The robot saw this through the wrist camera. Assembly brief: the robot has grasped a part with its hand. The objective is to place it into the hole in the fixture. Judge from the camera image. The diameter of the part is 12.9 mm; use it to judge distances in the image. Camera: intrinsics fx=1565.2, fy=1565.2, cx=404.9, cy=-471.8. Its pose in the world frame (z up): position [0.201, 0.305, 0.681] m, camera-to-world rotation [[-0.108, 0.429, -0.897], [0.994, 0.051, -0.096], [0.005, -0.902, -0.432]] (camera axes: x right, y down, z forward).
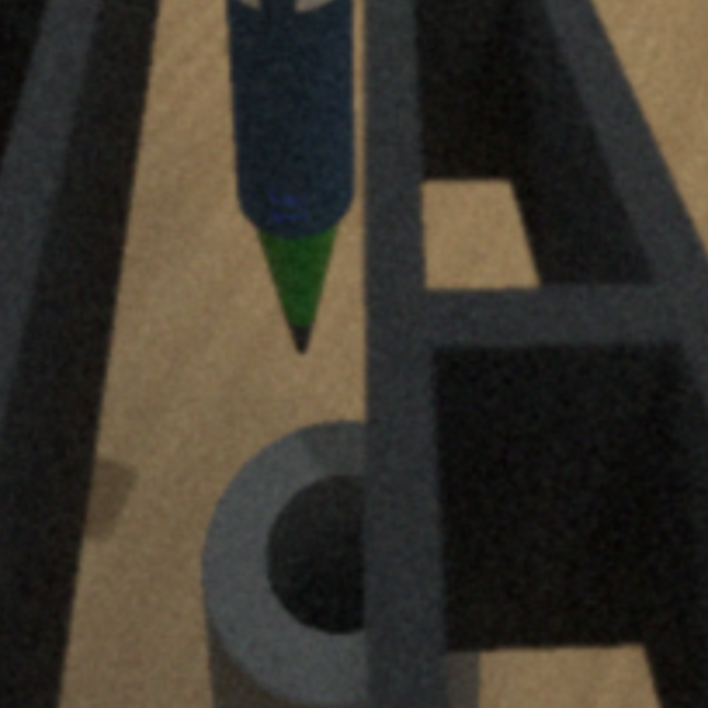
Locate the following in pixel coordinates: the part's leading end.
(301, 350)

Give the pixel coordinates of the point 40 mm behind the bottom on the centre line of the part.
(292, 90)

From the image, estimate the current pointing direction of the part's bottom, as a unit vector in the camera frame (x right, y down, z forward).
[0.00, 0.90, 0.43]

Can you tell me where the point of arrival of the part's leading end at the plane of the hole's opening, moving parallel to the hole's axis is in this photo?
(302, 357)

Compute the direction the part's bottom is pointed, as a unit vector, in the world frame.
[0.00, 0.00, -1.00]

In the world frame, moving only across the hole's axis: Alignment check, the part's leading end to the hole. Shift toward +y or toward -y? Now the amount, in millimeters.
+y, 8 mm

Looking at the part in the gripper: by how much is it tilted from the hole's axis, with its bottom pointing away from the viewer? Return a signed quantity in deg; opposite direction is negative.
0.0

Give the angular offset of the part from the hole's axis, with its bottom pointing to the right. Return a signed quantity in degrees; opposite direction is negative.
0.0

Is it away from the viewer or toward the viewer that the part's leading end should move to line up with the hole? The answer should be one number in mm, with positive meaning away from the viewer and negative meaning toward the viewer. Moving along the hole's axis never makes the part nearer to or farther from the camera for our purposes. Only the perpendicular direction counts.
-22

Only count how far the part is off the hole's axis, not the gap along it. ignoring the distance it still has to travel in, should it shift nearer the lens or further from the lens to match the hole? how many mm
nearer the lens, 22 mm

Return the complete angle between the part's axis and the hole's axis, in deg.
0.0 deg
